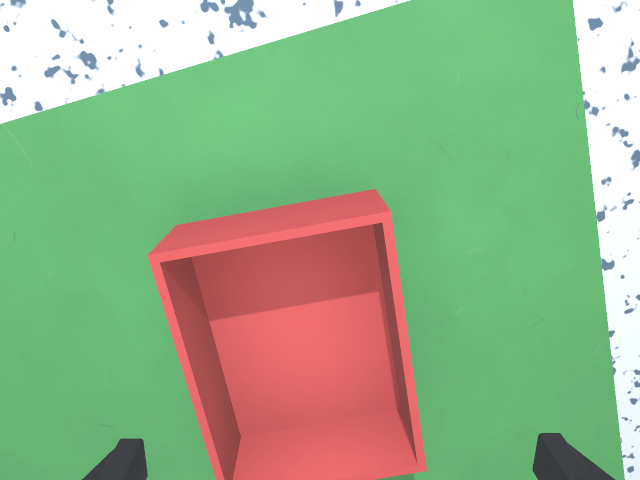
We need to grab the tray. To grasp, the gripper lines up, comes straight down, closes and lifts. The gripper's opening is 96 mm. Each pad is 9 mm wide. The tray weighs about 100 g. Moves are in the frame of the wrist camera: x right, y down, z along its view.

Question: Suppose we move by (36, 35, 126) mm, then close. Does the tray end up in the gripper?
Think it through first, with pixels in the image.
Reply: Open fingertips: (307, 414) and (495, 412)
Their height above the table: 24 mm
Way in: clear.
The fingers overlap it by 21 mm from their tips.
Width at the pads: 5 mm
Once gripped, the pads press on it head-on.
Weight: about 100 g
Center of mass: (299, 339), 68 mm horizontally from the middle of where it's gripped
The pads can hold that.
Answer: Yes.

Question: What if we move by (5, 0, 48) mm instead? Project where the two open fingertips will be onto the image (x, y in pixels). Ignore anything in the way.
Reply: (212, 394) and (489, 391)
